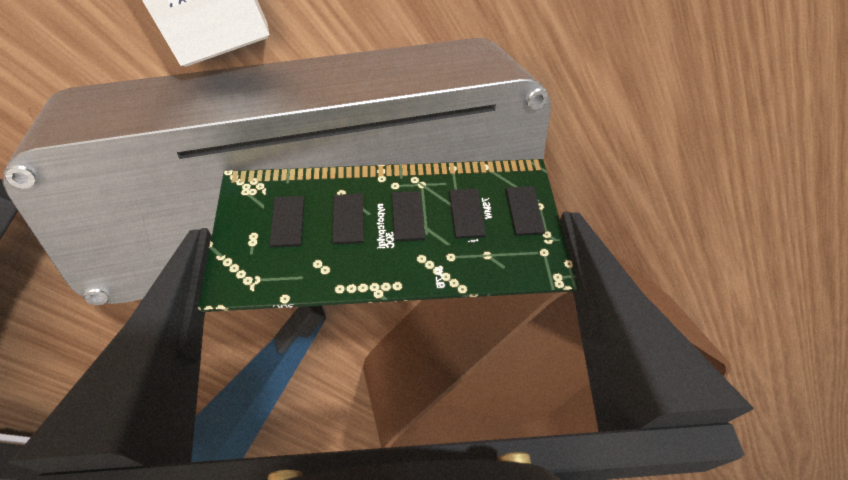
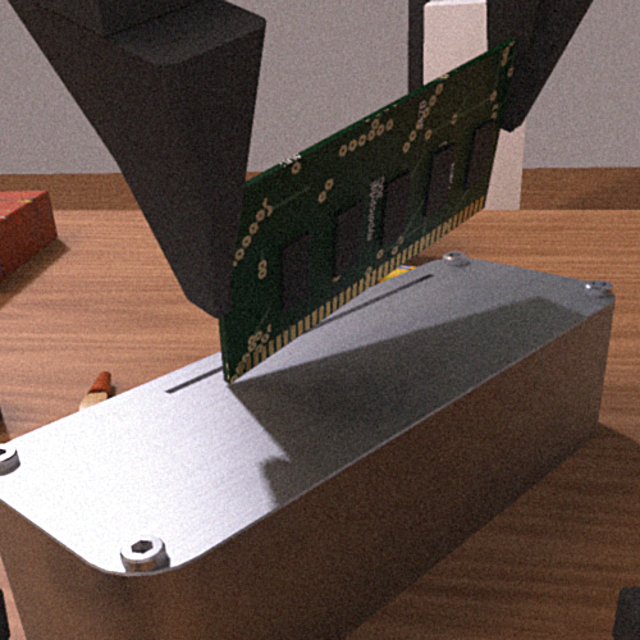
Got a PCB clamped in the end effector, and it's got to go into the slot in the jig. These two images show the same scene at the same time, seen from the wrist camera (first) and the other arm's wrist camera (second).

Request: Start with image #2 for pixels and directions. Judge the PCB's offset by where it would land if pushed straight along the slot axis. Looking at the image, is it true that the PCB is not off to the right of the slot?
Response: No

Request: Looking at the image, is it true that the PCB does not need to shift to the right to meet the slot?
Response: Yes

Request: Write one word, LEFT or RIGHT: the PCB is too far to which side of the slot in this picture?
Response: RIGHT

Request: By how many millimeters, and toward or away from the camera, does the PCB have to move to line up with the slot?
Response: 1.0 mm toward the camera.

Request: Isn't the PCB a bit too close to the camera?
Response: No

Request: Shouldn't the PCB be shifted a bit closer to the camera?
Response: Yes

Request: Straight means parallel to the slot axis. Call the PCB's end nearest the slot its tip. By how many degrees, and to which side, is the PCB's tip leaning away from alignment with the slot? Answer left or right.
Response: 4 degrees, left

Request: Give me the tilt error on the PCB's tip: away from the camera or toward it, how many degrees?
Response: Away from the camera, 19°

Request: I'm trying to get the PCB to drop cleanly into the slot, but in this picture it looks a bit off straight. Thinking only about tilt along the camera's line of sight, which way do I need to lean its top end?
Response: Away from the camera

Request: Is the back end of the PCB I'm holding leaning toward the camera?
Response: Yes.
